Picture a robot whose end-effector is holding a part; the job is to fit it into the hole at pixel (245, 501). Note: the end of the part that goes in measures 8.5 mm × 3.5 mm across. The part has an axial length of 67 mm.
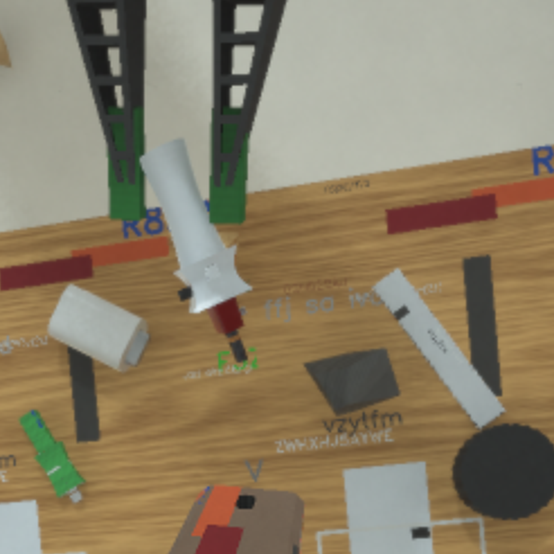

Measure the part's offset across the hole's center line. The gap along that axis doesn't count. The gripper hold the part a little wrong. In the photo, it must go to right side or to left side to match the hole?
Right side

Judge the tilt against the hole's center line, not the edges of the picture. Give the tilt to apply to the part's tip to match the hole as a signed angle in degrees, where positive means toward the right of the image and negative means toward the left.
-24°

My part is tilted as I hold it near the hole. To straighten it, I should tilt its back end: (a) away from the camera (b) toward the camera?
b

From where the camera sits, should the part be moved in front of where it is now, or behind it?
in front
